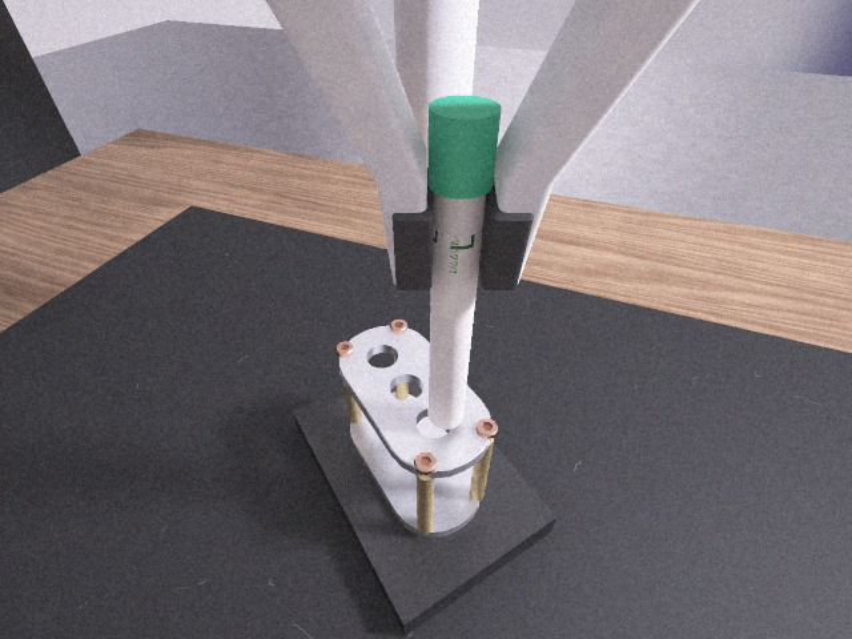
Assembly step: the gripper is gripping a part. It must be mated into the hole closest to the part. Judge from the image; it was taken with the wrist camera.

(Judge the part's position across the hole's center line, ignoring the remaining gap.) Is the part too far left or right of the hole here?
right

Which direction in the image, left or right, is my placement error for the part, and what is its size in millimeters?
Right, 3.4 mm
